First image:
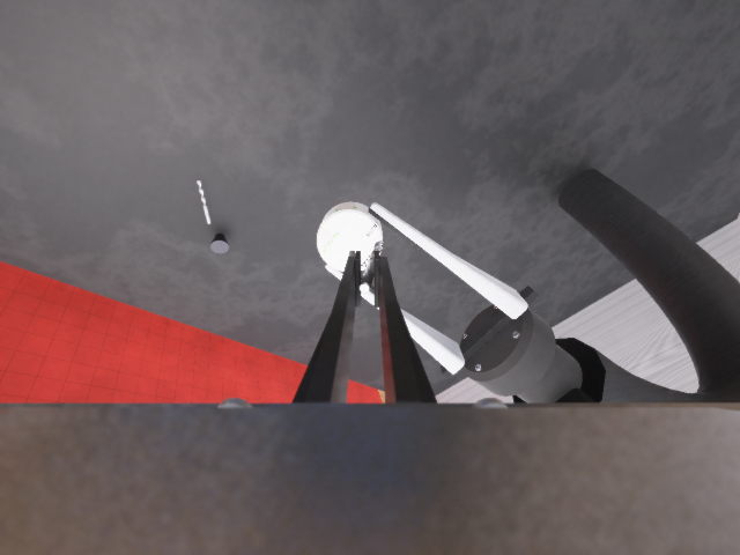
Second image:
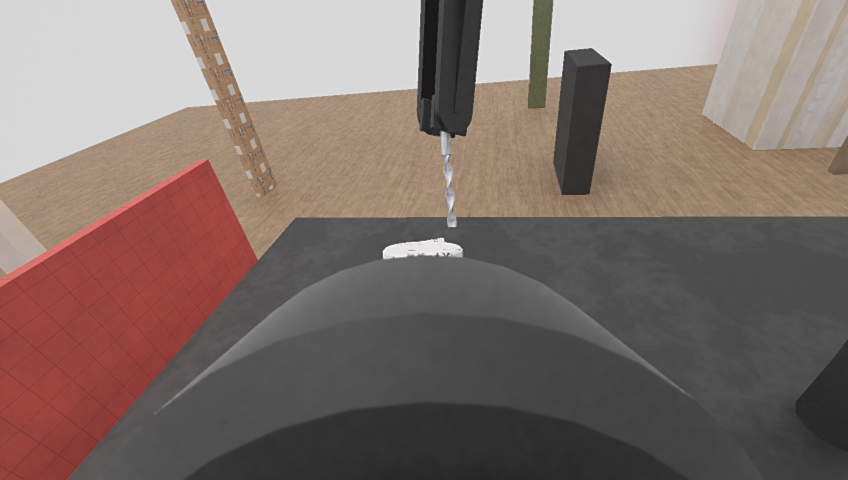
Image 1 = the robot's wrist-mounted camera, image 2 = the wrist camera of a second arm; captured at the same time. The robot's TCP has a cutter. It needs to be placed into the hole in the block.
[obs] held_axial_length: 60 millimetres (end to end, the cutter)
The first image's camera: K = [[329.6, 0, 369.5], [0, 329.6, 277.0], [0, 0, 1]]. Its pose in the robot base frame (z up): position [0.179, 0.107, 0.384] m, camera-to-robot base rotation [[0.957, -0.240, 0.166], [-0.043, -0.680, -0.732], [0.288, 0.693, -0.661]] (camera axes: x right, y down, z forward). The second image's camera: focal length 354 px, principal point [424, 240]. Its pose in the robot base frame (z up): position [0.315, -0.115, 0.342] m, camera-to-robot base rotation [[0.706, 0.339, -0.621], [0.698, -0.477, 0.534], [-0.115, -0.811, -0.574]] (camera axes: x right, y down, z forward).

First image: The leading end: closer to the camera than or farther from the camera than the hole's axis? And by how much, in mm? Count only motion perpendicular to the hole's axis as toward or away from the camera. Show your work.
The first image: leading end at [379, 242], hole at [352, 254]
The second image: leading end at [452, 227], hole at [412, 249]
Let g be the gap along the axis, d the offset away from the first image's camera, and s the offset to the right in the first image
s ≈ 15.4 mm
In the first image it looks -8.6 mm out along the axis: 0.36 g + 0.93 d - 0.1 s = -8.6
In the second image it looks 10.2 mm out along the axis: 0.98 g - 0.1 d - 0.15 s = 10.2
Solving: g = 11.5 mm, d = -12.1 mm
Final answer: Closer, 12.1 mm

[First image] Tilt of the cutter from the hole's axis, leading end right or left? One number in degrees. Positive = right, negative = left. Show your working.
Leading end at [379, 242]
50 mm back along its center line: [367, 278]
If it were straight, that would be at [382, 281]
The difference has a component of 14.9 px left
At about 2.37 px/mm, that's 14.9 / 2.37 = 6.3 mm
Its rear end leans asin(6.3 / 50) = 7° that way, so its leading end points right
Final answer: 7

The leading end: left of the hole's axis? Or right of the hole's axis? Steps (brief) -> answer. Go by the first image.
Leading end at [379, 242], hole at [352, 254]
Gap along the axis ≈ 11.5 mm
Pushed straight in, it lands at [378, 235]
Its miss has a component of 25.8 px right
Scale that way ≈ 1.67 px/mm
Offset = 25.8 / 1.67 = 15.4 mm
Final answer: Right
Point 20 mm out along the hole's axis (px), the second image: [411, 208]
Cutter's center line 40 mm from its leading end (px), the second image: [445, 140]
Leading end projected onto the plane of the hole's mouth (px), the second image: [452, 251]

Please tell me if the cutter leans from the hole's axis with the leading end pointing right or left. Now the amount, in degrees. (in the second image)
Right, 3°

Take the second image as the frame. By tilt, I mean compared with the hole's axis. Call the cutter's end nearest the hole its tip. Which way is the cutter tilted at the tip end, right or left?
Right
